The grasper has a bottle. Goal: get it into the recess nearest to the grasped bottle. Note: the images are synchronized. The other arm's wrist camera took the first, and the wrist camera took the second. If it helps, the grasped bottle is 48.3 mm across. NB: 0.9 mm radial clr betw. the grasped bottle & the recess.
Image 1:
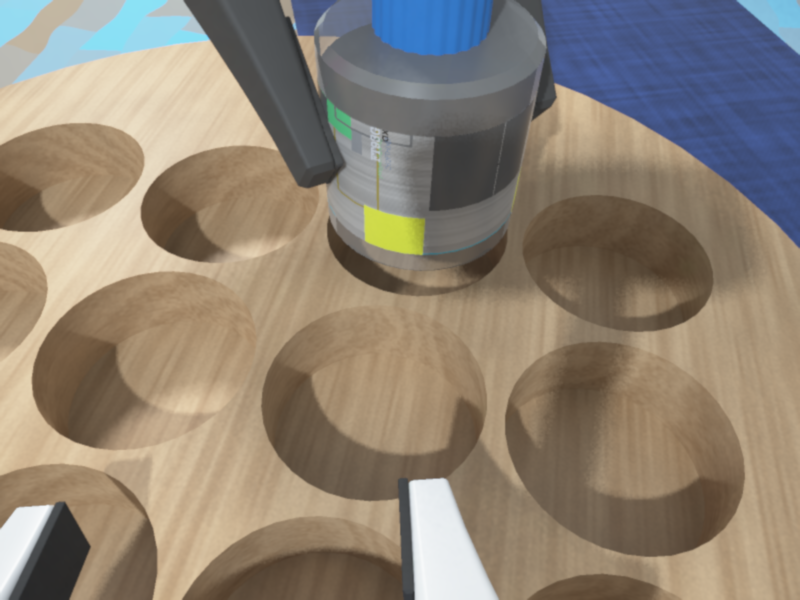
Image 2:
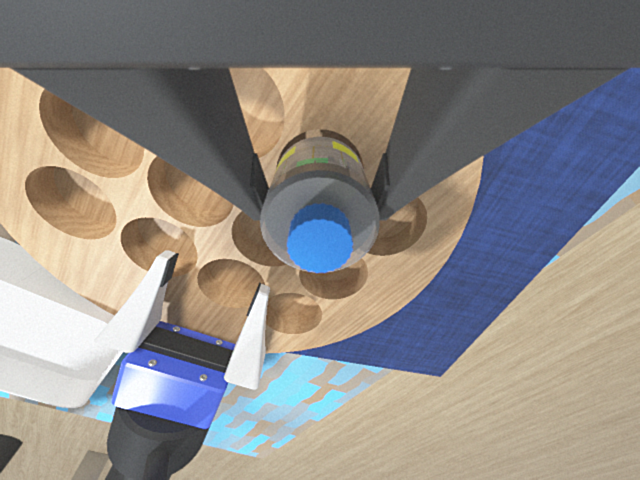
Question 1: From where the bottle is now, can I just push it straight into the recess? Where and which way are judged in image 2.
Yes. It's lined up and straight, so push it straight in.
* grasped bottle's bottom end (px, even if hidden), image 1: (419, 209)
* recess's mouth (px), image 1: (417, 227)
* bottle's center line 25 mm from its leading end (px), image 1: (424, 130)
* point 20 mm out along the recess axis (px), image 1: (420, 169)
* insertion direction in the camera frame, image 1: [-0.02, 0.64, 0.77]
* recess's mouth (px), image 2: (320, 175)
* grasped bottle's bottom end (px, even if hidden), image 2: (319, 180)
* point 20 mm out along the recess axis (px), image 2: (319, 189)
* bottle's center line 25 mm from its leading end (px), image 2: (319, 201)
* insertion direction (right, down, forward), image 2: [0.00, -0.57, 0.82]
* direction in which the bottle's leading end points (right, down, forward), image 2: [0.00, -0.57, 0.82]
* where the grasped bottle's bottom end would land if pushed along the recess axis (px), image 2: (320, 176)
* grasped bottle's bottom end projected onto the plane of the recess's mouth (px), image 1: (418, 228)

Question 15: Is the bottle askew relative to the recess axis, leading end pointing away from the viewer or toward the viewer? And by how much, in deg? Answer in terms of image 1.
0 degrees
